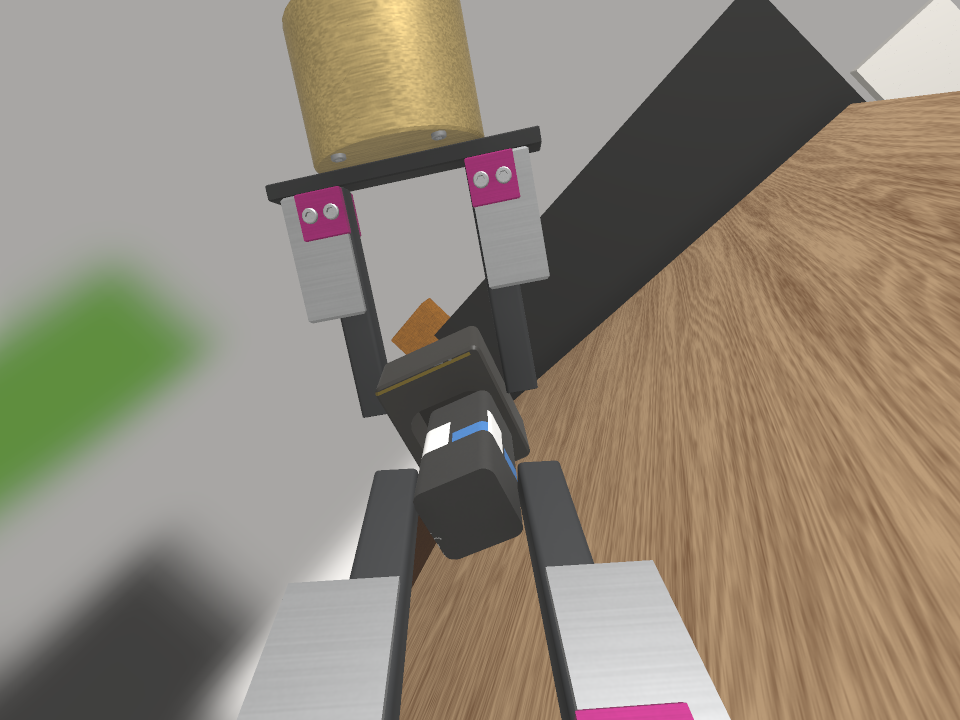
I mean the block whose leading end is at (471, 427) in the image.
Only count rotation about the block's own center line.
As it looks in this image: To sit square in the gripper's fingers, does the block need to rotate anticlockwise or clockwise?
clockwise
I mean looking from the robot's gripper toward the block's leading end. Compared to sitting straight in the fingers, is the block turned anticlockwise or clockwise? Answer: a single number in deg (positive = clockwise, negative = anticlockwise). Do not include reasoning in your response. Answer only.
-24
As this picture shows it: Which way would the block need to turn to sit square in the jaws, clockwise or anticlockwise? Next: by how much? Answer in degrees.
24° clockwise
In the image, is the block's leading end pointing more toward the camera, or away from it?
away
